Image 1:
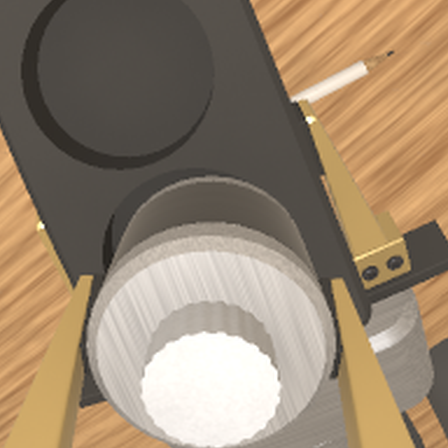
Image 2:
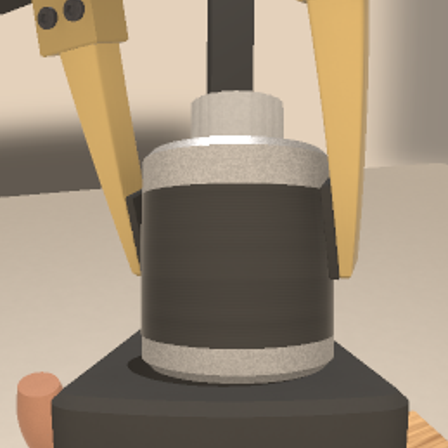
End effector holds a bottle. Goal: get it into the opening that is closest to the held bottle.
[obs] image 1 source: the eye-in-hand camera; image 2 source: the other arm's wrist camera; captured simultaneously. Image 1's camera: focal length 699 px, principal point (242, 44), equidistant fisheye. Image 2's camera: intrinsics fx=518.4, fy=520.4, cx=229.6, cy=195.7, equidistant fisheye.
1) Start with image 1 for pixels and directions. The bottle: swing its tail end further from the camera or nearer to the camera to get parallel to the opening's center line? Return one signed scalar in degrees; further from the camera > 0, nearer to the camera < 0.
0.0
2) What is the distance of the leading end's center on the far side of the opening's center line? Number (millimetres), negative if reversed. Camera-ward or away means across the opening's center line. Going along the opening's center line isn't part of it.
0.6
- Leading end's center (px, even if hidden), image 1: (212, 263)
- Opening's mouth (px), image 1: (196, 259)
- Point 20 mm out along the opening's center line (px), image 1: (194, 292)
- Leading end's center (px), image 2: (237, 363)
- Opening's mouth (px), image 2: (223, 363)
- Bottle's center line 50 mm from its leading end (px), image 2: (237, 143)
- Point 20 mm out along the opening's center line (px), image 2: (223, 277)
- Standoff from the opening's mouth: 0.5 mm
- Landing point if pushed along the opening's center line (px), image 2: (237, 365)
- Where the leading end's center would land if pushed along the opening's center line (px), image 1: (212, 262)
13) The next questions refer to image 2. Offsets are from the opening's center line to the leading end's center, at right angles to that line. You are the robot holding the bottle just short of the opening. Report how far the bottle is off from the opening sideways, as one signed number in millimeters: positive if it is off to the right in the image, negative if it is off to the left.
+3.1 mm
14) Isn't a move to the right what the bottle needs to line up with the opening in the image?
No
